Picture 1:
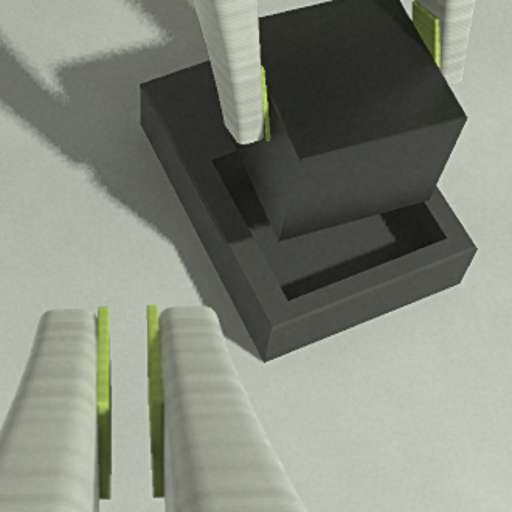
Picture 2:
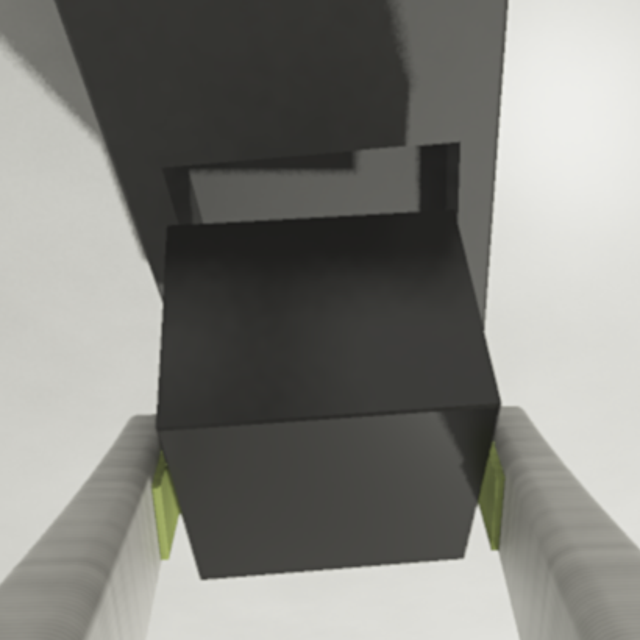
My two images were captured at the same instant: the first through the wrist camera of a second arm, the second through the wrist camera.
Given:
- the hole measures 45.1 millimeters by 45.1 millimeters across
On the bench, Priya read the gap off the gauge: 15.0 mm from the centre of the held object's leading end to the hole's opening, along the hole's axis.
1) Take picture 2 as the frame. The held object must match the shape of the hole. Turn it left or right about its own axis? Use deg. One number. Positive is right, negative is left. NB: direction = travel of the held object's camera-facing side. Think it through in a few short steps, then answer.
Across its leading end, its midline runs from (186, 319) to (441, 303)
Matched to the hole, that would run from (188, 326) to (442, 297)
So it's rolled about 5° right
Answer: -5
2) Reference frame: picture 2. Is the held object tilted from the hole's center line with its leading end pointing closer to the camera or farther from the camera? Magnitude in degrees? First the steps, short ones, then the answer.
If it were straight, the held object would be seen about 48° from end-on
It's seen about 48° from end-on
Its back end leans 48 - 48 = 0°
Answer: 0°
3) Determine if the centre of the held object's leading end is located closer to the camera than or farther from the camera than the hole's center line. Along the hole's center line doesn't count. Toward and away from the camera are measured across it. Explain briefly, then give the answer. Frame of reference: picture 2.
Picture 2: leading end at (315, 311), hole at (324, 261)
Picture 1: leading end at (322, 156), hole at (327, 198)
Let g be the gap along the axis, d the offset away from picture 2's camera, and s the offset to the right in picture 2
s ≈ -1.8 mm
In picture 2 it looks 7.8 mm out along the axis: 0.71 g + 0.71 d + 0.01 s = 7.8
In picture 1 it looks 9.9 mm out along the axis: 0.54 g - 0.69 d + 0.49 s = 9.9
Solving: g = 14.9 mm, d = -3.9 mm
Answer: closer
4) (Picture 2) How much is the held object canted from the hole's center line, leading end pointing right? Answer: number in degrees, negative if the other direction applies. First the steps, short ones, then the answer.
Leading end at (315, 311)
30 mm back along its center line: (330, 477)
If it were straight, that would be at (320, 478)
The difference has a component of 10.2 px right
At about 7.44 px/mm, that's 10.2 / 7.44 = 1.4 mm
Its back end leans asin(1.4 / 30) = 3° that way, so its leading end points left
Answer: -3
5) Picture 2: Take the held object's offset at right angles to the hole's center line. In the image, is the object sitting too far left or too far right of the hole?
Left
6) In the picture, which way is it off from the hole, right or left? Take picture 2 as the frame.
left
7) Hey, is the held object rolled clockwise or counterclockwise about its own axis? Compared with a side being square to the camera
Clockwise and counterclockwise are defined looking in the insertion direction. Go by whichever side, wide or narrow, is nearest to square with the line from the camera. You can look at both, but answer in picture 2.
clockwise
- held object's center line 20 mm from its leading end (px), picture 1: (337, 107)
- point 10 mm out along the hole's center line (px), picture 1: (332, 177)
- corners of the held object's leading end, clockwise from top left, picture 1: (219, 112), (362, 77), (429, 200), (278, 242)
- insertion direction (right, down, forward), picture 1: [-0.01, 0.49, 0.87]
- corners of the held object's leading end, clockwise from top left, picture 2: (166, 223), (454, 207), (431, 380), (202, 396)
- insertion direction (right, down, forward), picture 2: [-0.05, -0.78, 0.62]
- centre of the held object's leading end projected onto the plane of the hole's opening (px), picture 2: (313, 244)
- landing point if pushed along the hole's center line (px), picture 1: (314, 188)
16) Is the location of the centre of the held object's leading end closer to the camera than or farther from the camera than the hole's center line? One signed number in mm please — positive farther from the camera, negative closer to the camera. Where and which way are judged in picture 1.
2.2
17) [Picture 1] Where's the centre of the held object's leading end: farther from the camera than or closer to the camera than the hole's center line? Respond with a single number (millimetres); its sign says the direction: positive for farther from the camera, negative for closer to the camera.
2.2
